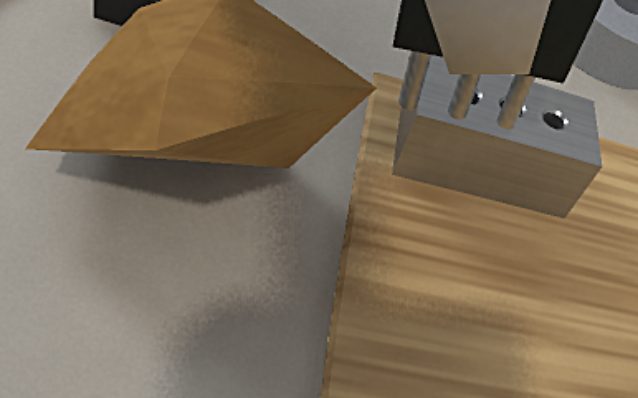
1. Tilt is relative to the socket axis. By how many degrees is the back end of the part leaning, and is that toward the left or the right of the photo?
5°, toward the left.

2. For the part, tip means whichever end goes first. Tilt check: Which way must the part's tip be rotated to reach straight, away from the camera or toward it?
The tip must be rotated 4° toward the camera.

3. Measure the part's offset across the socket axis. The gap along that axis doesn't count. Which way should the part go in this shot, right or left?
It should go right.

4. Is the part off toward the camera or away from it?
toward

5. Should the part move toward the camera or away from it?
away

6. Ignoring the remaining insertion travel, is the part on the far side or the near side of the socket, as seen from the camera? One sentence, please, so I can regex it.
It is on the near side.
